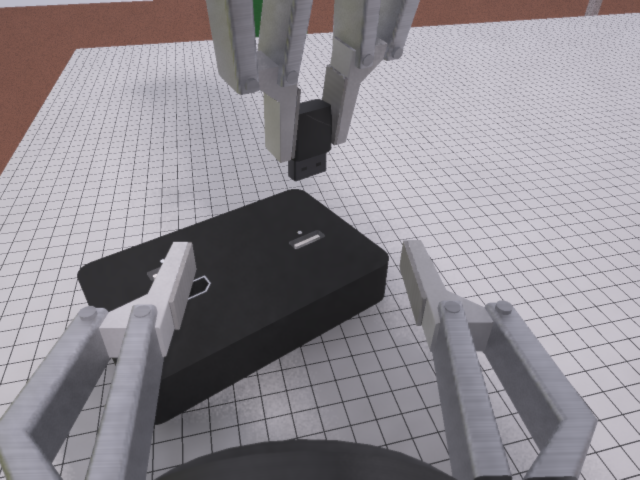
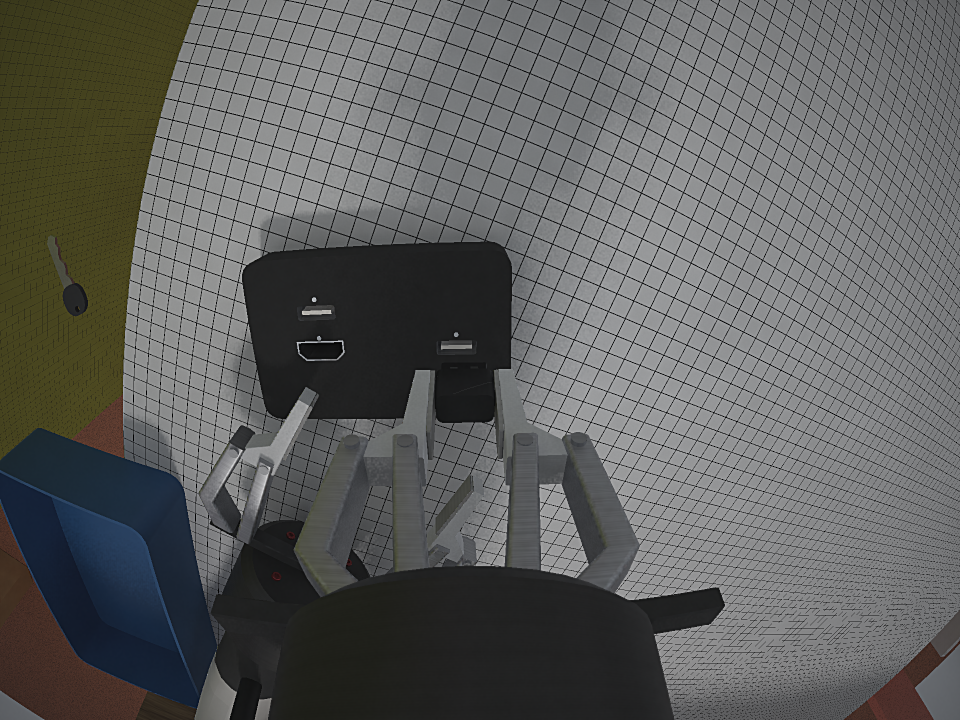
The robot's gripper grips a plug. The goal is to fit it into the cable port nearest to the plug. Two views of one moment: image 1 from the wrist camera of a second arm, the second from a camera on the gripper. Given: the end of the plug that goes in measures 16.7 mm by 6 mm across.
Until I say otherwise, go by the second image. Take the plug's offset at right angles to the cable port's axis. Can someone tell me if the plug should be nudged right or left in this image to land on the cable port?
It should be nudged left.

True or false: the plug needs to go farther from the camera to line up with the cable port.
True

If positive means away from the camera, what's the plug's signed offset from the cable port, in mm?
-4.0 mm

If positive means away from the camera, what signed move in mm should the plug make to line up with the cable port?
+4.0 mm
